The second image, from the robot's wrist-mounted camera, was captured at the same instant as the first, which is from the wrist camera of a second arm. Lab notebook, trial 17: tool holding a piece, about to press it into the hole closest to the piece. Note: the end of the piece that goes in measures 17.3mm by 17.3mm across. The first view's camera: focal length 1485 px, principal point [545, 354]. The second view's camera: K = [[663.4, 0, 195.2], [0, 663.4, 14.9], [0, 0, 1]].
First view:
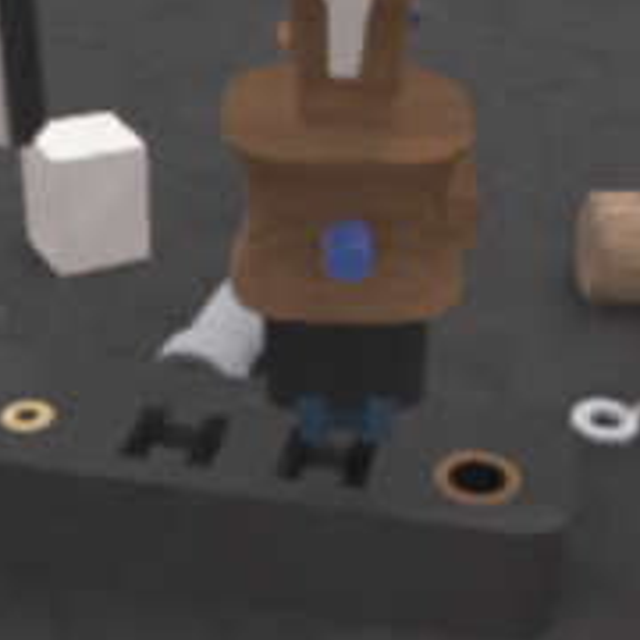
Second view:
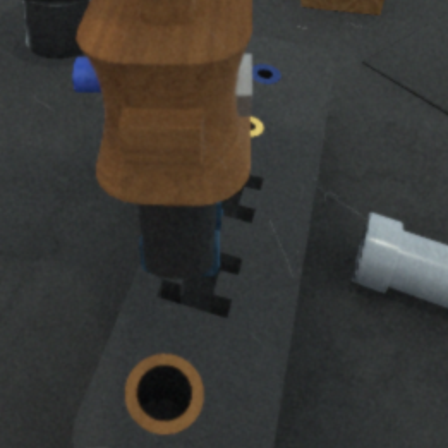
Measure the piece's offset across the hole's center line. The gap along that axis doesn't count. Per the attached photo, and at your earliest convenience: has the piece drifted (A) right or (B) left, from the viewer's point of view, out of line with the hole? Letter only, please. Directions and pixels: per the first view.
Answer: A
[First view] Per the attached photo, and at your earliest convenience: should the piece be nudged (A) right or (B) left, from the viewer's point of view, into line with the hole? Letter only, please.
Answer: B
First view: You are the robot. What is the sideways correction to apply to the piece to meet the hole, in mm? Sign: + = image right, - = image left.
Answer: -3 mm
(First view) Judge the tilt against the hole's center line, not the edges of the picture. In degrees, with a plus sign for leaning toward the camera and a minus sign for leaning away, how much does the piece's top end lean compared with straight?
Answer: +7.1°
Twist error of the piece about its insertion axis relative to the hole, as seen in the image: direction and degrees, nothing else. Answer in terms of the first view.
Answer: counterclockwise 11.3°
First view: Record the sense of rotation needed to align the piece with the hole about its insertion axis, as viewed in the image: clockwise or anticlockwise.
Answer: clockwise
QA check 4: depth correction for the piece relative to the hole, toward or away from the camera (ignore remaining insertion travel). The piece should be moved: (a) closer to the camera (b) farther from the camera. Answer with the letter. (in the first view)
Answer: b
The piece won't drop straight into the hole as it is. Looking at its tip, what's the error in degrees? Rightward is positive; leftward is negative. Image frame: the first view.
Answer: +1.8°
